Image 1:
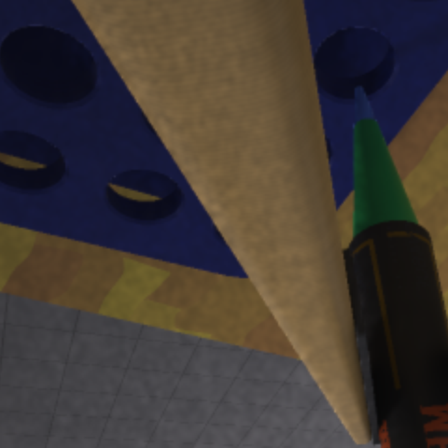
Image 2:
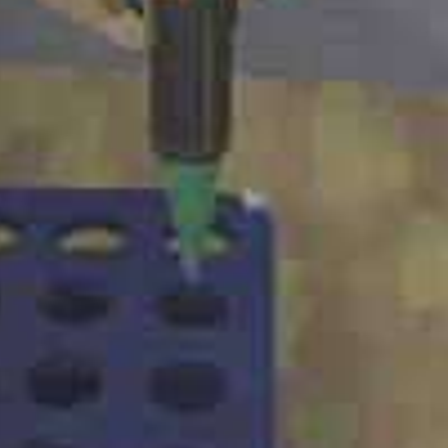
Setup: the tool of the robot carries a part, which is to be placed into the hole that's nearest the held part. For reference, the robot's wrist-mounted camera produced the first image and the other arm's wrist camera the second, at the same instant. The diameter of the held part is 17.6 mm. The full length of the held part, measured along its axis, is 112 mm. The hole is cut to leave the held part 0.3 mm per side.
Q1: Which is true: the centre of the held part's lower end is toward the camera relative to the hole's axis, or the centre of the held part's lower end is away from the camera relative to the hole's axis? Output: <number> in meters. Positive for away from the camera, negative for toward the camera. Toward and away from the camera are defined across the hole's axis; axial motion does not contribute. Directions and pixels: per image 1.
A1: -0.0002
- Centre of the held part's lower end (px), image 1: (359, 89)
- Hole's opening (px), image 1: (354, 67)
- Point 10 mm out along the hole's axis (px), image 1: (362, 106)
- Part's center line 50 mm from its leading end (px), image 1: (398, 294)
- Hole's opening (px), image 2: (193, 302)
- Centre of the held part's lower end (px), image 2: (192, 283)
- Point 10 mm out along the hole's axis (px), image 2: (192, 269)
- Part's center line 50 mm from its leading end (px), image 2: (191, 100)
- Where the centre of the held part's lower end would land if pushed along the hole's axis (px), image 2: (192, 302)
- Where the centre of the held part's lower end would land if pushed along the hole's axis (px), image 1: (354, 67)
